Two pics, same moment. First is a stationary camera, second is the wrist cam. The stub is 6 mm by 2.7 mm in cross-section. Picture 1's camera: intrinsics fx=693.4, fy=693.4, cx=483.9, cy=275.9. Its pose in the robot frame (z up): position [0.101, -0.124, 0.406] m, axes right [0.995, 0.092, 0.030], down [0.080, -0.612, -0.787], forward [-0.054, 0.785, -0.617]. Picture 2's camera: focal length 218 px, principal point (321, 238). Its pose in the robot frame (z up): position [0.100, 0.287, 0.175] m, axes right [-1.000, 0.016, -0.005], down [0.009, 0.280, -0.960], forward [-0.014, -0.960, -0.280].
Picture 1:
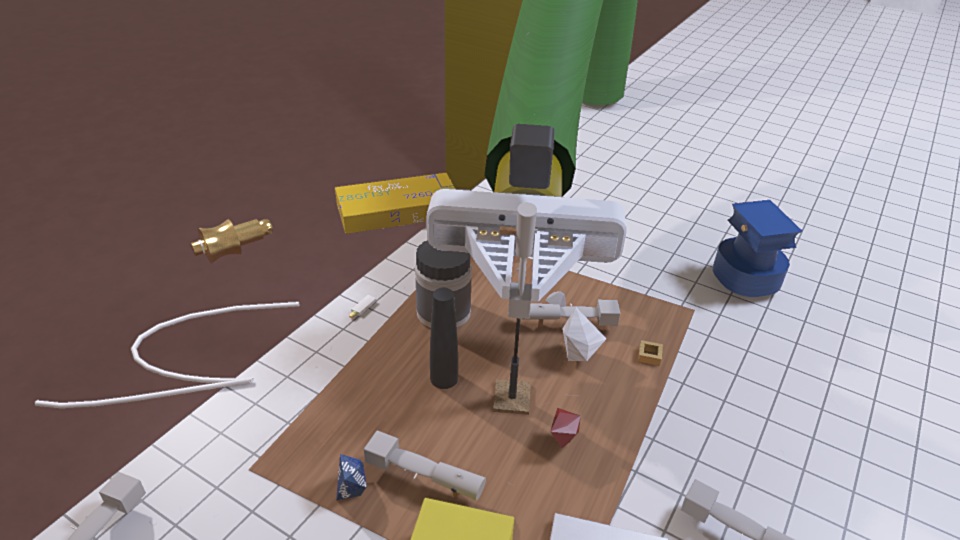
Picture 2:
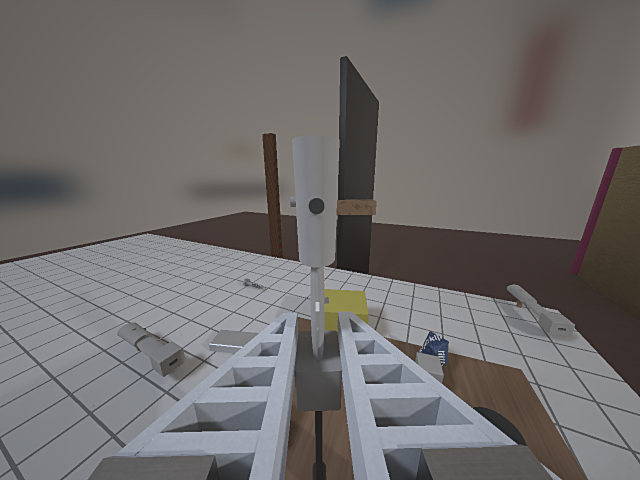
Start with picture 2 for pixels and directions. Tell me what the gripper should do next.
It's lined up and straight, so slide it straight on.
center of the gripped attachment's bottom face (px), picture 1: (519, 309)
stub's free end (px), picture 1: (518, 319)
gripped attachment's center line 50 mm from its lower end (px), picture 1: (524, 249)
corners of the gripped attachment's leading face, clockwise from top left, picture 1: (509, 300), (530, 302), (529, 319), (507, 317)
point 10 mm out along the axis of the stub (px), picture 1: (519, 308)
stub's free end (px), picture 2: (318, 403)
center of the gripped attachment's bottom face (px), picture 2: (318, 385)
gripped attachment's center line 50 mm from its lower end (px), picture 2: (317, 251)
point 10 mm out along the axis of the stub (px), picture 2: (318, 382)
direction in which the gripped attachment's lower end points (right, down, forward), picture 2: [0.00, 0.96, 0.28]
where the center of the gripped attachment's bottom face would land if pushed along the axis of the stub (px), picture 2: (318, 403)
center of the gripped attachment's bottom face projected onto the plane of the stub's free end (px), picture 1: (518, 319)
